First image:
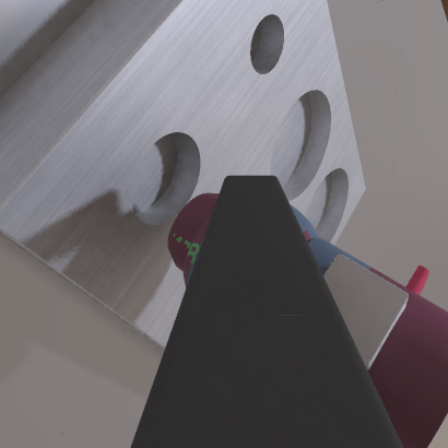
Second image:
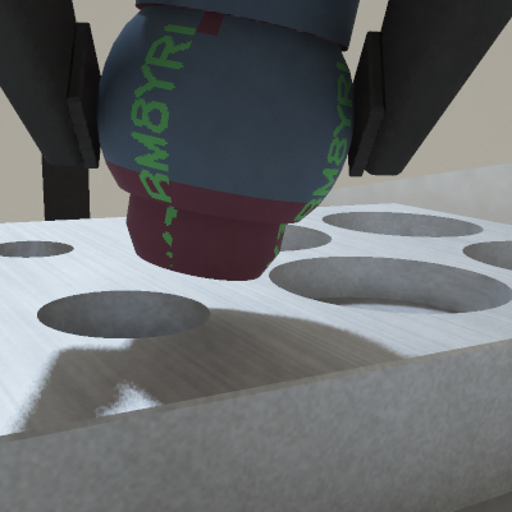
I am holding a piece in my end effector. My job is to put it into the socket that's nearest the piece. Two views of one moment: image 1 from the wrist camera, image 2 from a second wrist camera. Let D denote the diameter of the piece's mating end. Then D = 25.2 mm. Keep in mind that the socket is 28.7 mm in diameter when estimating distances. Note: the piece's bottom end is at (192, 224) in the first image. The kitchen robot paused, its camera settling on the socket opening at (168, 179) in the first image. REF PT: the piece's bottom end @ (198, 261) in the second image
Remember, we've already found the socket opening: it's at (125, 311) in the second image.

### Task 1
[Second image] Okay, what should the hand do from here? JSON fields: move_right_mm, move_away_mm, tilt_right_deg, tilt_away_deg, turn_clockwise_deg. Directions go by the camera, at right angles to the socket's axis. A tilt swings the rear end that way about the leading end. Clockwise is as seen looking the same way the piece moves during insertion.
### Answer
{"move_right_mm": -12.1, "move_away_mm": 1.2, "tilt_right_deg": -9, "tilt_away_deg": 1, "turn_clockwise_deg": 0}
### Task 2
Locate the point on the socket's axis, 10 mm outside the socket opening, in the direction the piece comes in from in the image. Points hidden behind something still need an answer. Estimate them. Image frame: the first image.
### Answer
(193, 190)
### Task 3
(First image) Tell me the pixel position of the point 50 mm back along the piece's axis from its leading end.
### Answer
(340, 321)
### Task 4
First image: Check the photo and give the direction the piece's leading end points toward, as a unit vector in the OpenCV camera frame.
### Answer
[-0.78, -0.43, 0.46]
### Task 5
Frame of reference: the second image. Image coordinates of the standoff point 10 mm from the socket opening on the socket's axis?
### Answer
(124, 252)
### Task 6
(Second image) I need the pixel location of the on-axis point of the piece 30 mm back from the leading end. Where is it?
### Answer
(234, 68)
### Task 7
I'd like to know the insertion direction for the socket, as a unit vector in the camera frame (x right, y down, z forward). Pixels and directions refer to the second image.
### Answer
[-0.03, 0.95, 0.32]
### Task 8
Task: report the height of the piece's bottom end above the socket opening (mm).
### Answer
8.9 mm
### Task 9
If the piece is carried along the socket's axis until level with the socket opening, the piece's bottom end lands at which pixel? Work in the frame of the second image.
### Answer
(197, 314)
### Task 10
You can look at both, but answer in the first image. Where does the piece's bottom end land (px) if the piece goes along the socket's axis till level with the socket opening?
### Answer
(170, 213)
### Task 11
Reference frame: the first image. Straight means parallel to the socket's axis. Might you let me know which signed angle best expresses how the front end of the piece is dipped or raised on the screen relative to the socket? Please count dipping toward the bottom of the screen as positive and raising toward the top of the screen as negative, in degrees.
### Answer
-7°
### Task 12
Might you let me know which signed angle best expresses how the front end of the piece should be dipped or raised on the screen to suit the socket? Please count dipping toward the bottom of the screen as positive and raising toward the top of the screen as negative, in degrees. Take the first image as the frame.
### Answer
+7°
